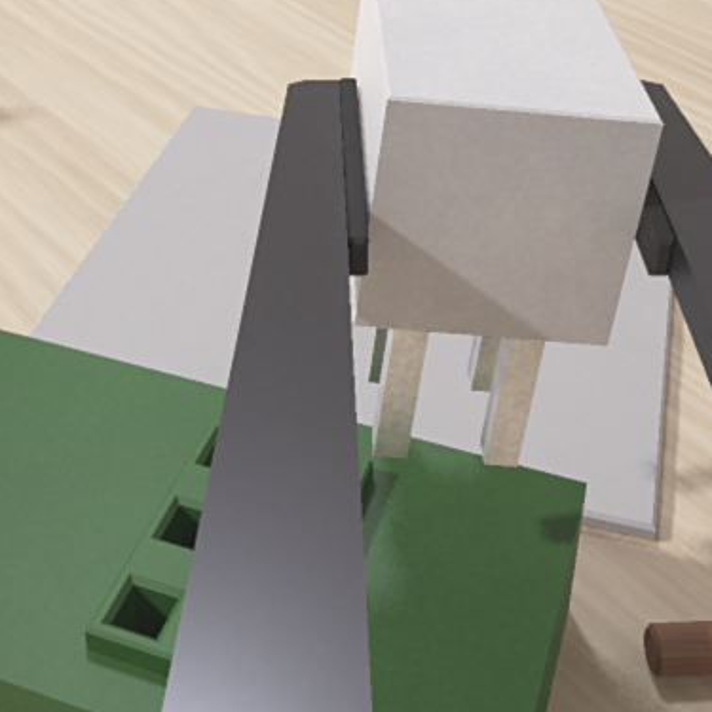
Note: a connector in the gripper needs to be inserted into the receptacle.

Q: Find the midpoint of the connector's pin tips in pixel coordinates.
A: [433, 377]

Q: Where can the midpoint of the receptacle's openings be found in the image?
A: [239, 538]

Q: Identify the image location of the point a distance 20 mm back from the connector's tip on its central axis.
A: [459, 234]

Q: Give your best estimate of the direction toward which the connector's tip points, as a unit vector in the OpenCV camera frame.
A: [-0.10, 0.90, 0.43]

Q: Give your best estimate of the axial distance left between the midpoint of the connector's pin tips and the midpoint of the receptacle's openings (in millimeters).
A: 13 mm

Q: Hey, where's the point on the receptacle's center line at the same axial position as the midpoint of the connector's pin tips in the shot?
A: [236, 455]

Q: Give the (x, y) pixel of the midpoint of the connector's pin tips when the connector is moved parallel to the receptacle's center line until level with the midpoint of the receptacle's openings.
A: [428, 457]

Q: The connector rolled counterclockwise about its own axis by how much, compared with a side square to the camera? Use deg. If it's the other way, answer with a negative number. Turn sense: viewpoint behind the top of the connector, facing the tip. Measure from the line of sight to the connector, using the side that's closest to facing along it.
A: 12

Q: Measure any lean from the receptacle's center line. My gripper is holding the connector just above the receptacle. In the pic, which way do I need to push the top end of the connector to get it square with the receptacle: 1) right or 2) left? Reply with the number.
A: 2

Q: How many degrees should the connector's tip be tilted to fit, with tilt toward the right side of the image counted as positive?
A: 6°

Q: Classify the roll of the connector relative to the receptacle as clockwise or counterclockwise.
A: Counterclockwise

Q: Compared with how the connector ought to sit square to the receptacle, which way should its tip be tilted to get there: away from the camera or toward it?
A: Away from the camera

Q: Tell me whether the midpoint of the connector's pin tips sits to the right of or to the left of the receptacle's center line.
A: Right

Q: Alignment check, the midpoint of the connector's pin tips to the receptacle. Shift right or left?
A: Left

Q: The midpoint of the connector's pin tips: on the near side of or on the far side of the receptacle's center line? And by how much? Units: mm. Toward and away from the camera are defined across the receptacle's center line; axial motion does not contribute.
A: Far side, 13 mm

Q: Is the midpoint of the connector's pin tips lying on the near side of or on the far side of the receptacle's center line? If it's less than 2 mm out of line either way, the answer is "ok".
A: Far side

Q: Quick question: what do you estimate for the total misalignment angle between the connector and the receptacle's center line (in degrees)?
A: 6 degrees
